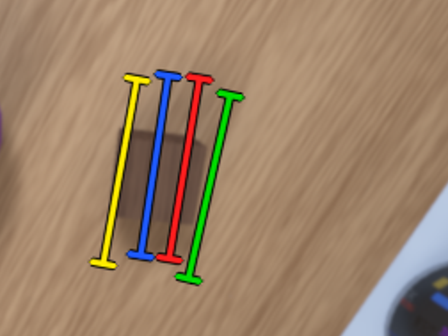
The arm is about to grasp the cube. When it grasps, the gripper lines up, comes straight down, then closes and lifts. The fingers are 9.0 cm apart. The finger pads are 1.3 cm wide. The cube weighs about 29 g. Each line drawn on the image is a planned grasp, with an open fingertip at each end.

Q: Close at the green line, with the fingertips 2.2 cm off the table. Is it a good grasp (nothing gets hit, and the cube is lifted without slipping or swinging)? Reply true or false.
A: false
